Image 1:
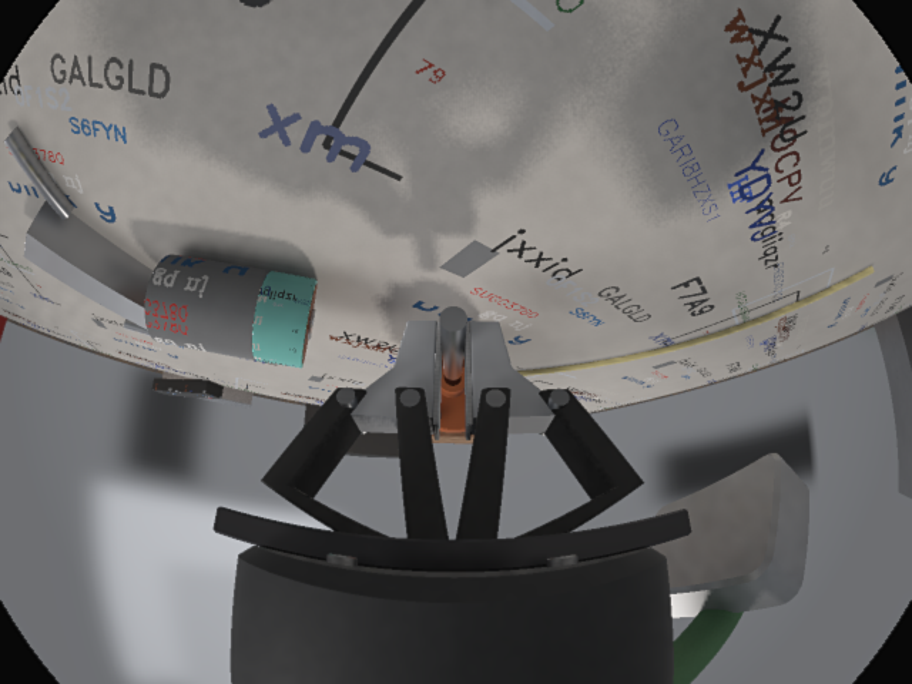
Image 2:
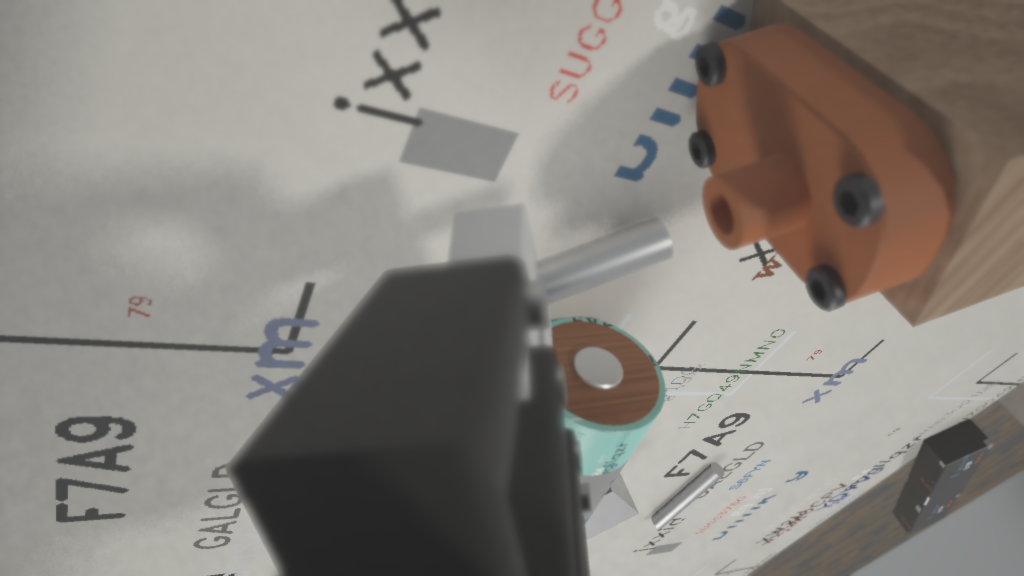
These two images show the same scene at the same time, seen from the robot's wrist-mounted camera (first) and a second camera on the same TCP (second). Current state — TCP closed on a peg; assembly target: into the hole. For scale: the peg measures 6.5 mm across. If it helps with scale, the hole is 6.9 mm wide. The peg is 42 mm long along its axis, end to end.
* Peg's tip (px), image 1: (453, 371)
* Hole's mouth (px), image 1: (452, 377)
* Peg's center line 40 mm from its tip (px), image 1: (453, 323)
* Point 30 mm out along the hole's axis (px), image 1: (456, 349)
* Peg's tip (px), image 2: (662, 238)
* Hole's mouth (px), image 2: (721, 213)
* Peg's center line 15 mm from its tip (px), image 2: (568, 272)
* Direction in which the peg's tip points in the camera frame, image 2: [0.94, -0.35, 0.06]
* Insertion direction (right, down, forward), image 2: [0.94, -0.32, 0.08]
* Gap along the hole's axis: 9.9 mm
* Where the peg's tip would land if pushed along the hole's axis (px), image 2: (723, 217)
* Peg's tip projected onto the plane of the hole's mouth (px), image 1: (452, 378)

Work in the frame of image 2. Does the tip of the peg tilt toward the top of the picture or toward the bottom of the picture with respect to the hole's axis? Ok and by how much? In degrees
Up, 1 deg

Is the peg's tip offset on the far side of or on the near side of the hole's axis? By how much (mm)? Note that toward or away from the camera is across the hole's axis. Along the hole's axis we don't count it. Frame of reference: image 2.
Near side, 0.2 mm

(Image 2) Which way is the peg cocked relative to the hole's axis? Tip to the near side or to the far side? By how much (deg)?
Near side, 1 deg
